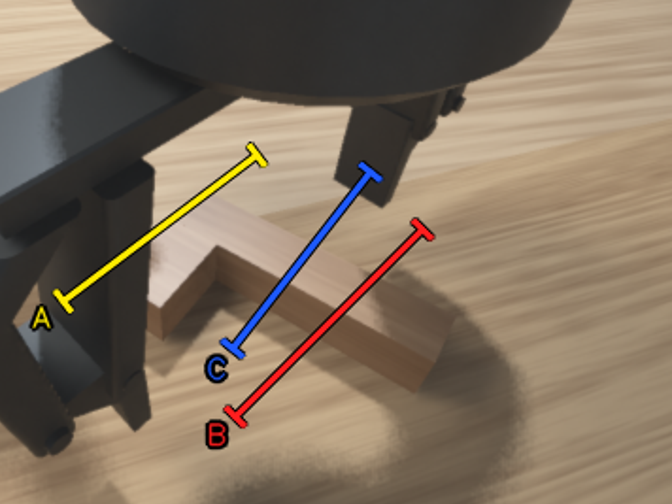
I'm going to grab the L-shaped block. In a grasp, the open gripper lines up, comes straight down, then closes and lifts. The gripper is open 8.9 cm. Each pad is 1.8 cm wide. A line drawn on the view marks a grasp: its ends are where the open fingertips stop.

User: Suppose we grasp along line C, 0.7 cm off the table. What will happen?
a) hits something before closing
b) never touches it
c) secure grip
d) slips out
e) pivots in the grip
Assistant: c
